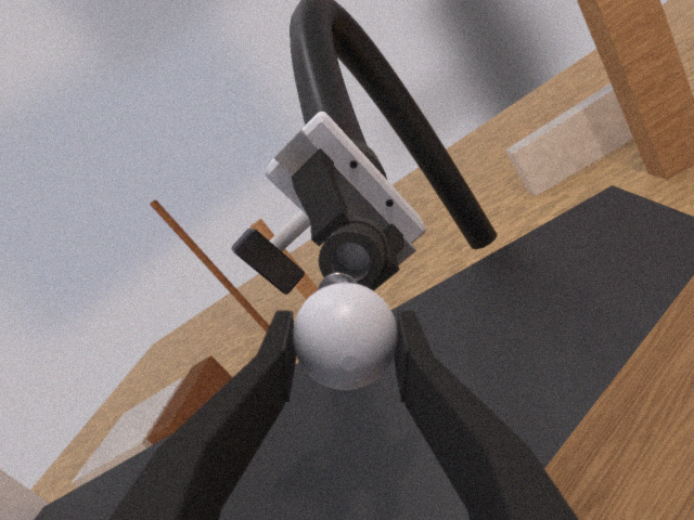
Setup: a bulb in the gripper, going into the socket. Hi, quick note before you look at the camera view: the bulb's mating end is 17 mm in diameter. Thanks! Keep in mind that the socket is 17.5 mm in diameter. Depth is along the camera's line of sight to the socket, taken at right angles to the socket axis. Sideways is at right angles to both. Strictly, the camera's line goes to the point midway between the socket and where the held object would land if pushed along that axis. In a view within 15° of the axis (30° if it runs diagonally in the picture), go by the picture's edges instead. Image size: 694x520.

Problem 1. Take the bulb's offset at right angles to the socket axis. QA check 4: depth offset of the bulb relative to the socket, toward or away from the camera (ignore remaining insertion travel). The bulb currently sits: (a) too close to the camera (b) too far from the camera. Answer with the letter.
b
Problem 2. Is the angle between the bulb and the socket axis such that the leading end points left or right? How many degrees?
left, 12°
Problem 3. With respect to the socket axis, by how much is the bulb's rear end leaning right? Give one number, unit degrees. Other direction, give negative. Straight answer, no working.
12
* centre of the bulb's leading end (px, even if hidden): (338, 291)
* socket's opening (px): (349, 262)
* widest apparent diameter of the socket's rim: 41 px
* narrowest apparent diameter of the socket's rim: 38 px
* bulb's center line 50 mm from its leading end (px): (348, 357)
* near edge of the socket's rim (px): (358, 244)
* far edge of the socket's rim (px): (341, 279)
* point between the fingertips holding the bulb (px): (345, 335)
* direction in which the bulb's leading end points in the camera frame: [-0.08, -0.30, 0.95]
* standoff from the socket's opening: 0.0121 m
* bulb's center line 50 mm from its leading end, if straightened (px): (309, 352)
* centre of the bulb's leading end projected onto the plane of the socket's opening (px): (342, 281)
